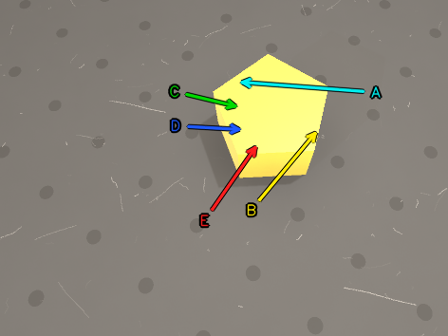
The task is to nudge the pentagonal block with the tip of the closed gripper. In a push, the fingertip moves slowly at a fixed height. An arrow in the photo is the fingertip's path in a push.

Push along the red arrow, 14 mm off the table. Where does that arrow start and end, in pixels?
From (212, 209) to (255, 147)

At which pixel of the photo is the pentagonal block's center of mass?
(270, 121)

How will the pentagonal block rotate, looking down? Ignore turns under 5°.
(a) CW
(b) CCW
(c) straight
c
